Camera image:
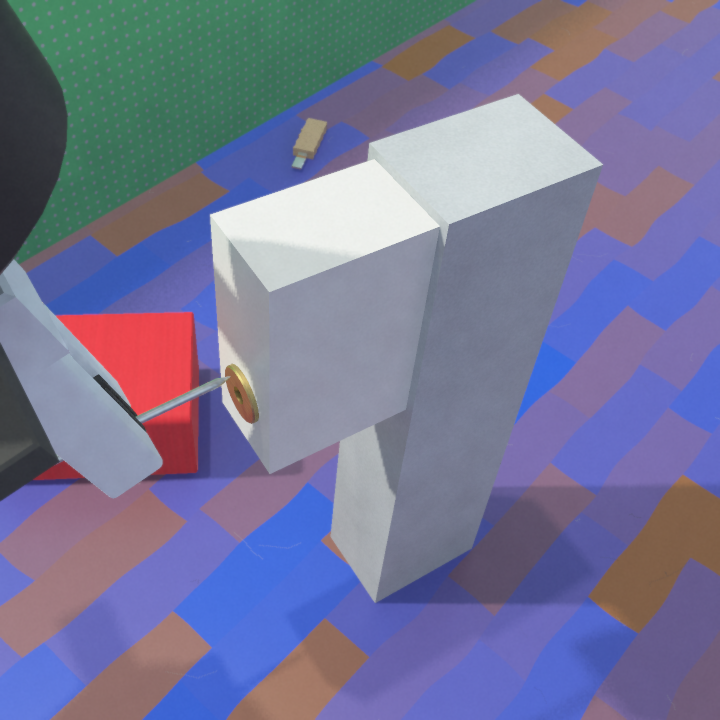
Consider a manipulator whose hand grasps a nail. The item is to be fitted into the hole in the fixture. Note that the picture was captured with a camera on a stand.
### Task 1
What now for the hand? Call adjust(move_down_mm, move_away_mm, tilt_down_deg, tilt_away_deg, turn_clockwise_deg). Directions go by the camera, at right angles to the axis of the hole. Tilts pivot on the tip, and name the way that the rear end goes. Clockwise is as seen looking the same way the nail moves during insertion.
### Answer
adjust(5.0, 3.3, -3, -4, 0)
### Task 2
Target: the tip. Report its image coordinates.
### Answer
(230, 376)
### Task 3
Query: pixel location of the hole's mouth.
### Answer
(238, 395)
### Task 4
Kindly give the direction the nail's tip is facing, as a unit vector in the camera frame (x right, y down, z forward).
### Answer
[0.85, -0.42, 0.33]
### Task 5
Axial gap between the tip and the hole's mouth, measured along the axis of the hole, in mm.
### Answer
0.9 mm
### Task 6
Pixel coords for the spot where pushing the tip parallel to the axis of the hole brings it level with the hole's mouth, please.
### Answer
(233, 375)
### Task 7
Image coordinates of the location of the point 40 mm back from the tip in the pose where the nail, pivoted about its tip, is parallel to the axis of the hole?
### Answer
(70, 443)
